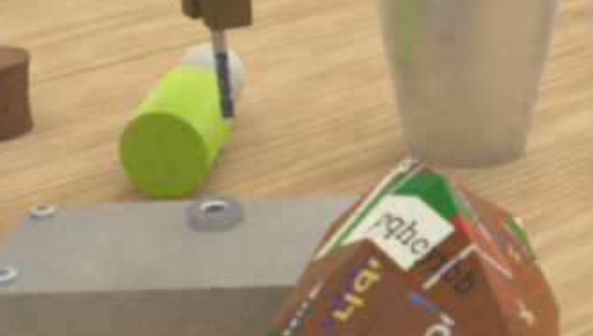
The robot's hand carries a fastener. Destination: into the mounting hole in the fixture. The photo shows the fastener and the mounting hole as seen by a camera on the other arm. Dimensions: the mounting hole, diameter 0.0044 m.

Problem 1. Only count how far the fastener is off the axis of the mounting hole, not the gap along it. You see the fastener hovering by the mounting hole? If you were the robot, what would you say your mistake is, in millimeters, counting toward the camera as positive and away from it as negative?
-2.1 mm
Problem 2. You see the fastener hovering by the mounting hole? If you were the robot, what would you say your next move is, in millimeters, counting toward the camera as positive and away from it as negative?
+2.1 mm
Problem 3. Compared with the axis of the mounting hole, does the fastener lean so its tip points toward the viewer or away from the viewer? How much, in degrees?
1° toward
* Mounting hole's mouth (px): (214, 206)
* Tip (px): (228, 117)
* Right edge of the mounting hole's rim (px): (225, 205)
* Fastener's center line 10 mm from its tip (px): (222, 66)
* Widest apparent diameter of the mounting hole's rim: 22 px
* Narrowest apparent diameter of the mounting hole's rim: 8 px
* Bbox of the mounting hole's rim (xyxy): [203, 202, 225, 210]
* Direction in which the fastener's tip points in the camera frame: [0.05, 0.86, 0.51]
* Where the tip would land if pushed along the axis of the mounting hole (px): (236, 200)
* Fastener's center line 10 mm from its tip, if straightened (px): (223, 67)
